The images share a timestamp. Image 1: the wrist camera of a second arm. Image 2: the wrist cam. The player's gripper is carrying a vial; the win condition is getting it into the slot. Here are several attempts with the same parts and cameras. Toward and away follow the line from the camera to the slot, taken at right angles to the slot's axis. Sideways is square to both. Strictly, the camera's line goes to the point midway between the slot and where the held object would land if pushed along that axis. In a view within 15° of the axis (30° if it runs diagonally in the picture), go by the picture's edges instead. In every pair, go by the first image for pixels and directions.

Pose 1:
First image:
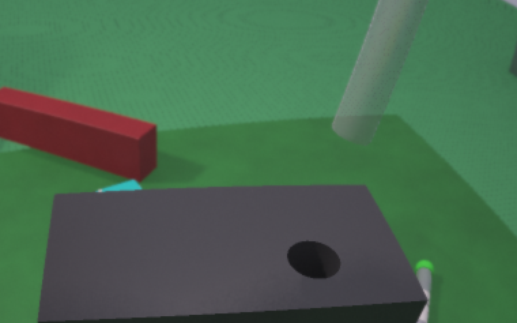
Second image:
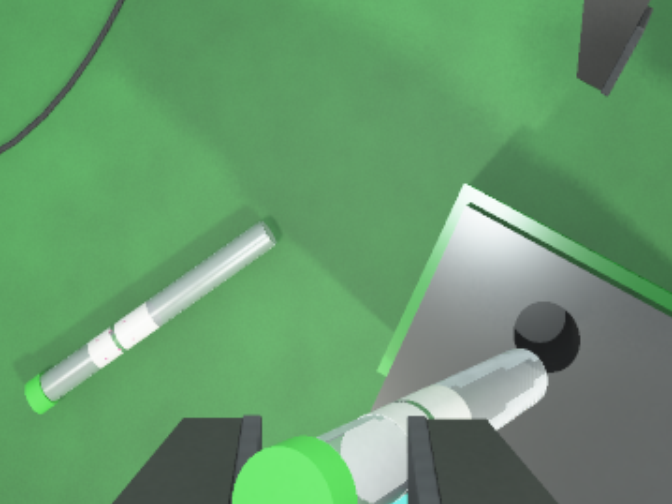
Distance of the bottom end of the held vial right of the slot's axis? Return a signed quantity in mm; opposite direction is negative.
+1.4
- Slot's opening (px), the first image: (314, 259)
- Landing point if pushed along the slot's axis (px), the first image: (324, 245)

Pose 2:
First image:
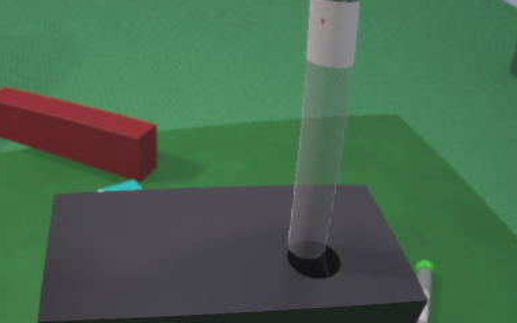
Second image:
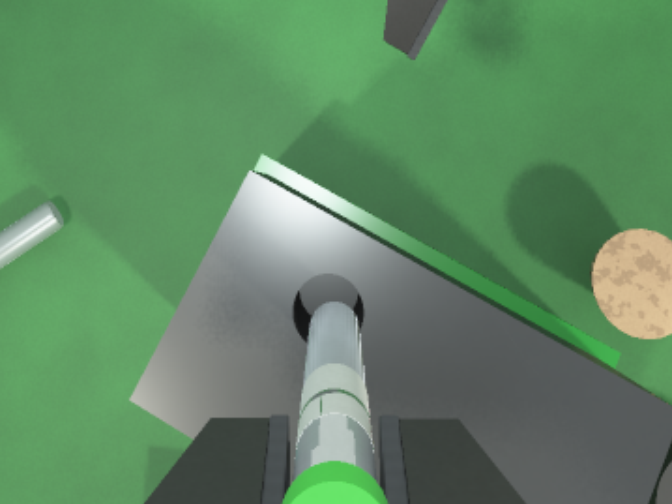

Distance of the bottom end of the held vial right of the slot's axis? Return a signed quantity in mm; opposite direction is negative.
-2.4
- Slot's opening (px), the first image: (314, 259)
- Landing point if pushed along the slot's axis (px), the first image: (304, 255)

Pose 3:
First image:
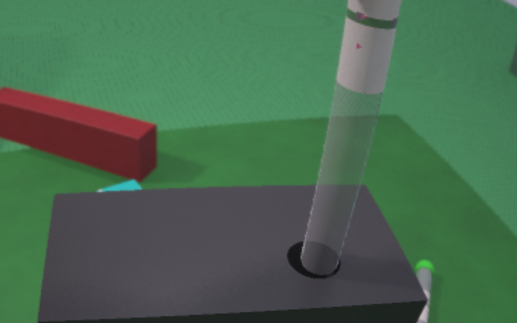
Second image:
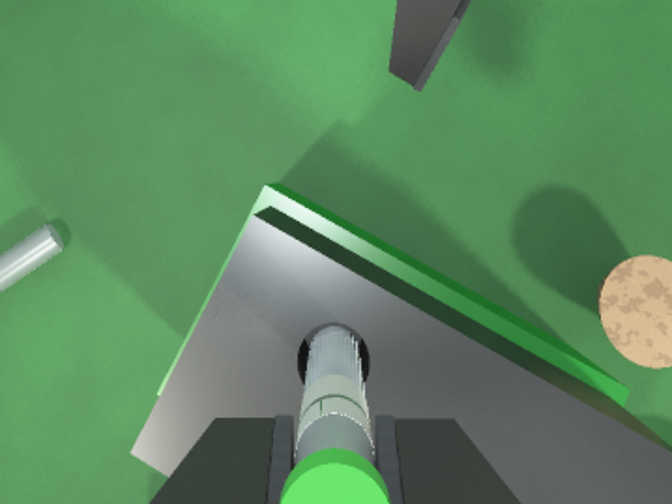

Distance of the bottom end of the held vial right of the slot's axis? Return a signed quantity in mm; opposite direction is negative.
+1.2
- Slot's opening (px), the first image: (314, 259)
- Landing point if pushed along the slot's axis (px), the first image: (318, 263)

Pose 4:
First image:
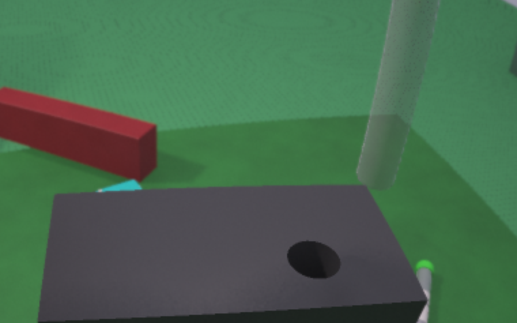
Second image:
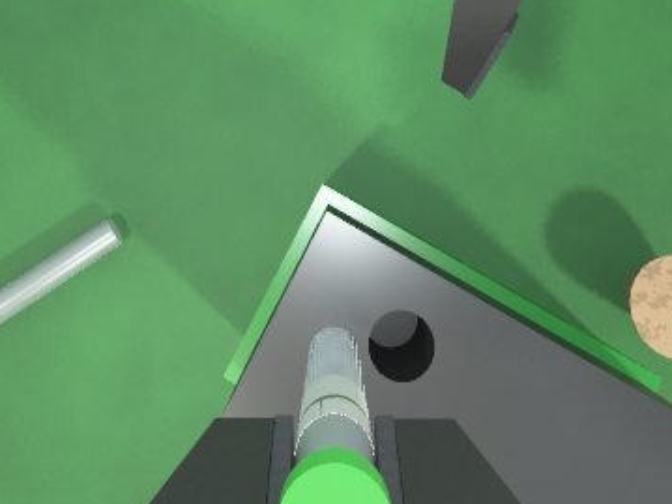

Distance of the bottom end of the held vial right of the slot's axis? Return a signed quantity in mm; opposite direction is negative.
+8.4
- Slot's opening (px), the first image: (314, 259)
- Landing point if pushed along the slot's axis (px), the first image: (355, 243)
